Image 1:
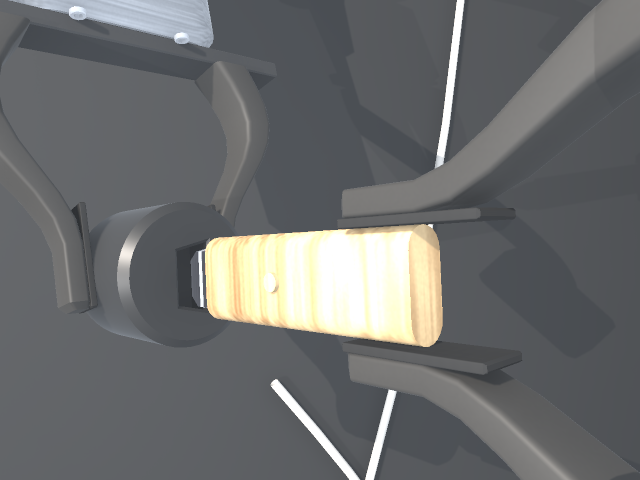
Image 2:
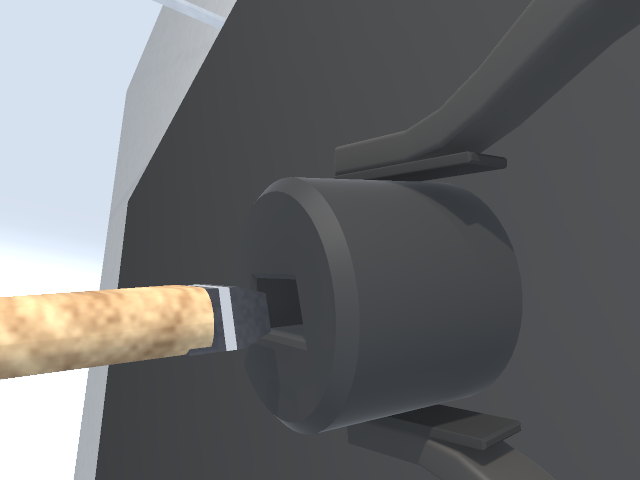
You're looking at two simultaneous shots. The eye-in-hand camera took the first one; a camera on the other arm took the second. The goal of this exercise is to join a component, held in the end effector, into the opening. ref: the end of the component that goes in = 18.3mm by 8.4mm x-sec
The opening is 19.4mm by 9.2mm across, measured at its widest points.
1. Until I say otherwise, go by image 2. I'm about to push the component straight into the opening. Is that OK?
Yes. It's lined up and straight, so guide it straight in.
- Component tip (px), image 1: (200, 277)
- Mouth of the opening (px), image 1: (194, 277)
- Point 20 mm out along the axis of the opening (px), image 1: (234, 278)
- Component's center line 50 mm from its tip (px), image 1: (326, 281)
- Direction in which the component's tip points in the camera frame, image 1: [-0.67, 0.03, 0.74]
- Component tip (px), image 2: (253, 309)
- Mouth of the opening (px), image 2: (272, 307)
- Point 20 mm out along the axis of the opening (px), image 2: (145, 320)
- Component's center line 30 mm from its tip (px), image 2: (39, 331)
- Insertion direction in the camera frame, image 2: [0.86, -0.03, 0.51]
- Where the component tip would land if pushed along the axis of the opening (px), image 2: (272, 307)
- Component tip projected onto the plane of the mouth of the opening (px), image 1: (194, 277)
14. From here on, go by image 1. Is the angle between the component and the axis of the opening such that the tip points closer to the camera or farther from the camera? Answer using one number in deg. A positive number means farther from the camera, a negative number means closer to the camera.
0
